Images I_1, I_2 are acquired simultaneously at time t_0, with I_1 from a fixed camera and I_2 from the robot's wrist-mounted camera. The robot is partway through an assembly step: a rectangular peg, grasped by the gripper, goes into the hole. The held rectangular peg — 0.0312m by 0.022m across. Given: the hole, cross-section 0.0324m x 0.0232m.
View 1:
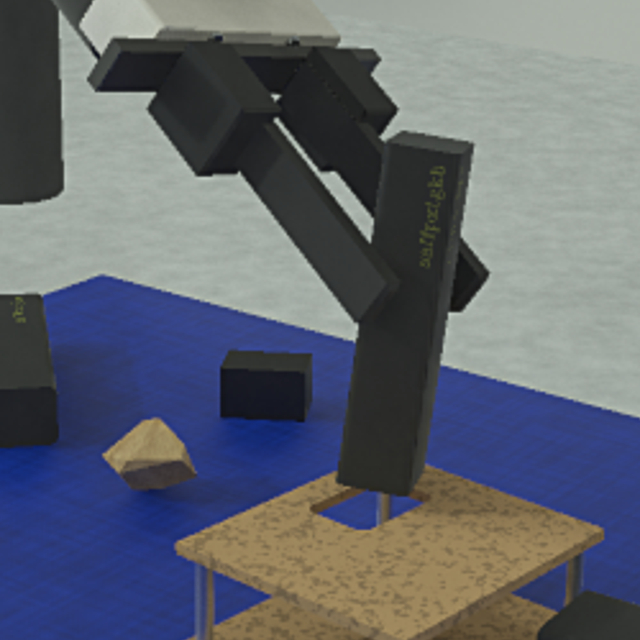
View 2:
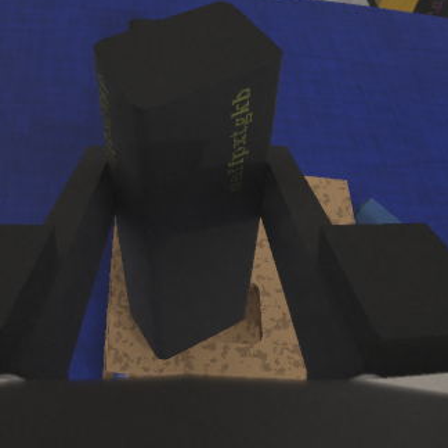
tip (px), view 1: (380, 476)
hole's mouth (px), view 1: (371, 503)
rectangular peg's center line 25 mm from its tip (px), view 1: (392, 395)
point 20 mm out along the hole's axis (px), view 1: (372, 439)
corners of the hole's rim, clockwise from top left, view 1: (303, 509), (377, 475), (436, 497), (364, 532)
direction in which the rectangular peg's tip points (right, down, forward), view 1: [-0.16, 0.97, 0.18]
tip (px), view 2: (187, 312)
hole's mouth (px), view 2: (212, 309)
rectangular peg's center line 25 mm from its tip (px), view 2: (187, 269)
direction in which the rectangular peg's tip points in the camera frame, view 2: [0.00, 0.68, 0.74]
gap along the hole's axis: 4.3 mm
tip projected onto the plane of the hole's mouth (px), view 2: (185, 318)
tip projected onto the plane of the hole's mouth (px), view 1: (380, 489)
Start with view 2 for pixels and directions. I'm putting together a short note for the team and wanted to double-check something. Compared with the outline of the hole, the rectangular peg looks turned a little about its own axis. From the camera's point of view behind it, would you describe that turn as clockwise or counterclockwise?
Counterclockwise
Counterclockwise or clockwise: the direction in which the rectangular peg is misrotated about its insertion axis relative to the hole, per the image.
counterclockwise
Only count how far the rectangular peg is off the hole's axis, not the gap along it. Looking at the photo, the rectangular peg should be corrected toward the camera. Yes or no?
No
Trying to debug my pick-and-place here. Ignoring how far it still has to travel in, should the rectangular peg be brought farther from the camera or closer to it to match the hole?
Farther
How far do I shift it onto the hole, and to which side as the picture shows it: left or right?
6.9 mm to the right
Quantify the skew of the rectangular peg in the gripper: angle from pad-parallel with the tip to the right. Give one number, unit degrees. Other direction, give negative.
0
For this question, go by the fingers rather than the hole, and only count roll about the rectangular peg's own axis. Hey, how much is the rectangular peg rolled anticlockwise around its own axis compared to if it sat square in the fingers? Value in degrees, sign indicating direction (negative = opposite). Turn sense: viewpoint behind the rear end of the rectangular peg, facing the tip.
30
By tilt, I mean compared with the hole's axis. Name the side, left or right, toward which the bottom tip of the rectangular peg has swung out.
right
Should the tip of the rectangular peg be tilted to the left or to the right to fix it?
The tip should be tilted to the left.
